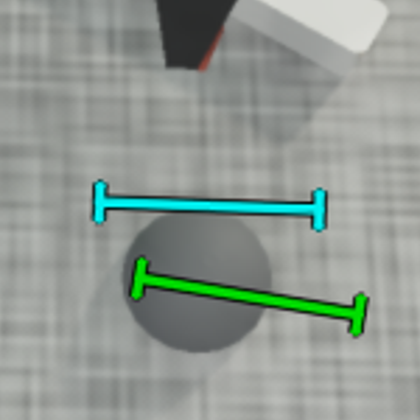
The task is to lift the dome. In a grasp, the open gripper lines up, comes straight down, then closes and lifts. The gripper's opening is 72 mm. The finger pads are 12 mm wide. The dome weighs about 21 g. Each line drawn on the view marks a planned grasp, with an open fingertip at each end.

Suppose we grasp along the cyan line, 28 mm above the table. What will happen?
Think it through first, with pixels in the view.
Open fingertips: (99, 202) and (319, 209)
Way in: clear.
Between the pads: nothing. They close 5 mm short of it.
Answer: The fingers miss it, and close on air.
